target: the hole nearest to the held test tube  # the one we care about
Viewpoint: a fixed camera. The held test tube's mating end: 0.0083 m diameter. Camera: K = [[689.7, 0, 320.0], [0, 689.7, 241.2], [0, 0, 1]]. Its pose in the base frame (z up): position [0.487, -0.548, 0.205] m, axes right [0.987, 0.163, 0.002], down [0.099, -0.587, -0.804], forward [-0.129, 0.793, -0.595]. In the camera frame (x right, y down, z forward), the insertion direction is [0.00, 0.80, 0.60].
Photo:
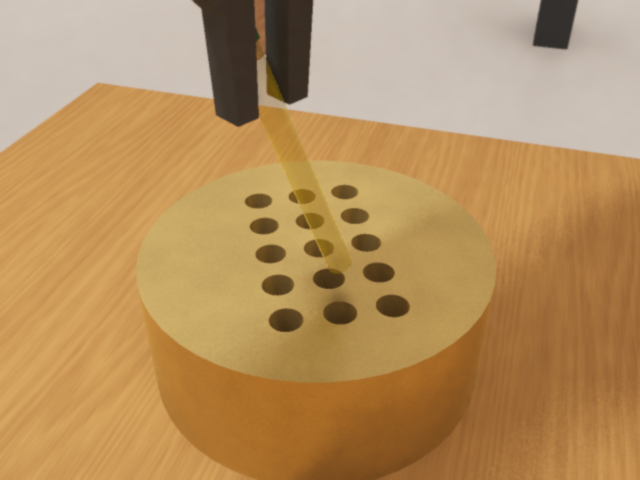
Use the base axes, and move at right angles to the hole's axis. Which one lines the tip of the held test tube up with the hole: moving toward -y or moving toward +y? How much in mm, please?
+y, 2.0 mm

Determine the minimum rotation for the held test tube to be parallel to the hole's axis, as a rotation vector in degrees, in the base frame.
[-2, 20, 0]

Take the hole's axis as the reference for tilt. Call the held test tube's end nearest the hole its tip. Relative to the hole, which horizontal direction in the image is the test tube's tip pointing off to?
Right

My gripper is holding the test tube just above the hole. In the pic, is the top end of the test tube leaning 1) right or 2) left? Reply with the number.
2

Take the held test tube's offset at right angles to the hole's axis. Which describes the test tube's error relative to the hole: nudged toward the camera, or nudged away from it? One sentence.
It's nudged toward the camera.

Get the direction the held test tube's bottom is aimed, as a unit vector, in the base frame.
[0.35, 0.03, -0.94]
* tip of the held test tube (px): (340, 266)
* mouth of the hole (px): (328, 278)
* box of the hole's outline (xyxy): [312, 268, 345, 289]
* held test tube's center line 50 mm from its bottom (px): (286, 141)
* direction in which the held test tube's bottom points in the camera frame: [0.34, 0.77, 0.54]
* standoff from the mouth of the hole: 7.6 mm
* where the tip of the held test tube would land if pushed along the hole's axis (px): (340, 283)
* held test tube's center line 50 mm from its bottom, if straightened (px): (344, 133)
